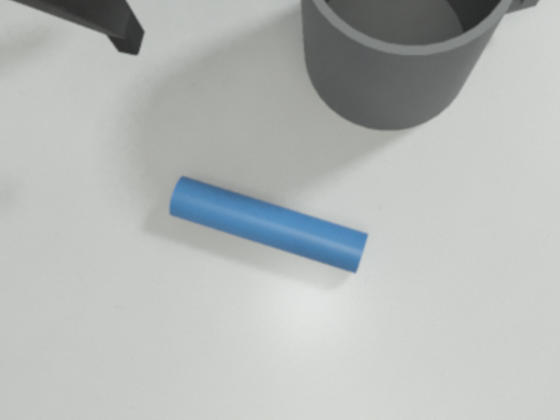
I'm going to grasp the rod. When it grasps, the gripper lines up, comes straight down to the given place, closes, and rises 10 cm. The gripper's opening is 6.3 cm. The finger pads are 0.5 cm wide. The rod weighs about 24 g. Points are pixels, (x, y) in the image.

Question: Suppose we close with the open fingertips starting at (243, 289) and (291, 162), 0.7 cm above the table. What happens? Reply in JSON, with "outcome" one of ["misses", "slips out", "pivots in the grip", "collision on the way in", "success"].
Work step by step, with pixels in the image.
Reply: Way in: clear.
The fingers overlap it by 1.2 cm from their tips.
Width at the pads: 1.9 cm
Once gripped, the pads press on it head-on.
Weight: about 24 g
Center of mass: (269, 224), 0.1 cm horizontally from the middle of where it's gripped
The pads can hold that.
Answer: {"outcome": "success"}
